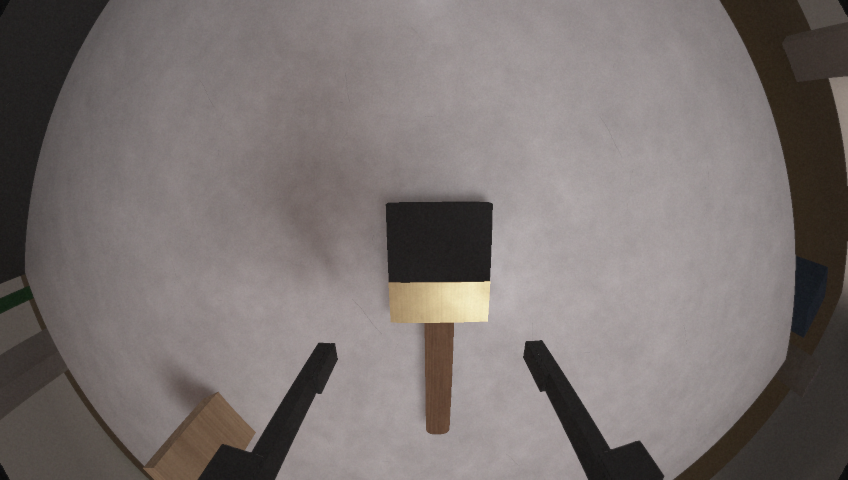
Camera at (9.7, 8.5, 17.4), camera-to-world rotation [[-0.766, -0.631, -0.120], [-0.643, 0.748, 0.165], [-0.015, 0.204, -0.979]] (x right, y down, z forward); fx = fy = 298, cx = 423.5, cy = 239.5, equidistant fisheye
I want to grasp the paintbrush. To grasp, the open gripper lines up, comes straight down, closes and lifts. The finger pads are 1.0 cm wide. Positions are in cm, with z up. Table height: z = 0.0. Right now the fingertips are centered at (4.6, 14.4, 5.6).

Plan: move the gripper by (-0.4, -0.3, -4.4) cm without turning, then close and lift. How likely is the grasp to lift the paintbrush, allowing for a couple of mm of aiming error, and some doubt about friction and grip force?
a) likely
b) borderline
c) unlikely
b

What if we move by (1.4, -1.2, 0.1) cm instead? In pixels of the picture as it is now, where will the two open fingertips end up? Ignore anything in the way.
(326, 318) and (524, 317)

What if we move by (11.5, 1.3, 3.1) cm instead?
(128, 233) and (275, 227)

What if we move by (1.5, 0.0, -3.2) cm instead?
(330, 304) and (489, 304)

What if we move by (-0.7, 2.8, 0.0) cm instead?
(321, 388) and (493, 391)
